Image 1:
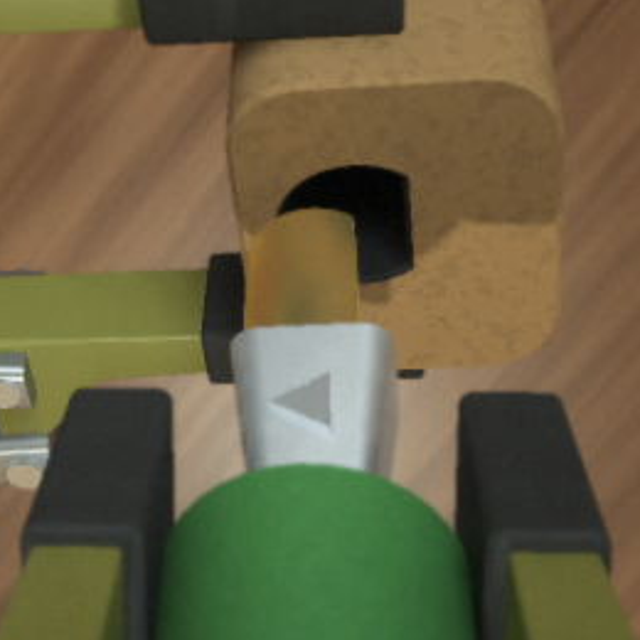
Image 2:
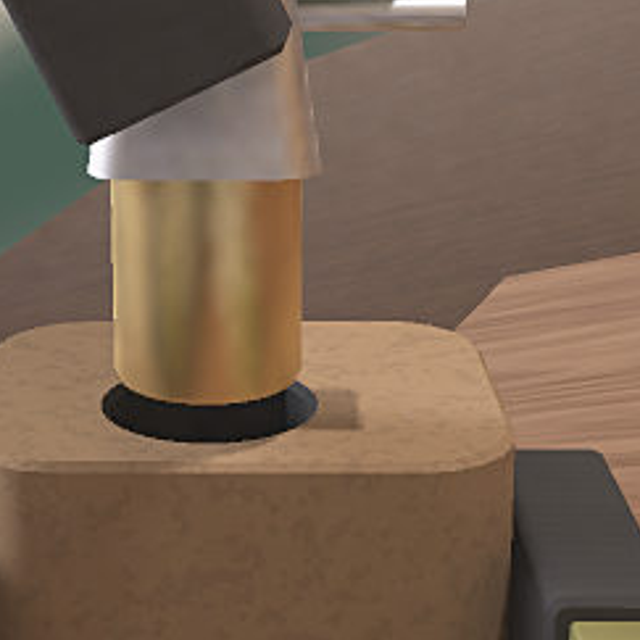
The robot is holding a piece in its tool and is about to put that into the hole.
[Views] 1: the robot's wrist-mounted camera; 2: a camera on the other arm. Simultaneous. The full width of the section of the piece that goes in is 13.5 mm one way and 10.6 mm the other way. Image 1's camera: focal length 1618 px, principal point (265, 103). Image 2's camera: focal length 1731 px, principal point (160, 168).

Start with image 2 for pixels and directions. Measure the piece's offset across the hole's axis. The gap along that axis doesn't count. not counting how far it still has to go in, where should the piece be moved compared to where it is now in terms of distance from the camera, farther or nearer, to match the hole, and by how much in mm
farther, 4.0 mm
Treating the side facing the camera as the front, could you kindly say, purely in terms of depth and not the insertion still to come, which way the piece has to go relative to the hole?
Toward the back
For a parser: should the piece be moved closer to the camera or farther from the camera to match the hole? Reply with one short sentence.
It should be moved farther from the camera.
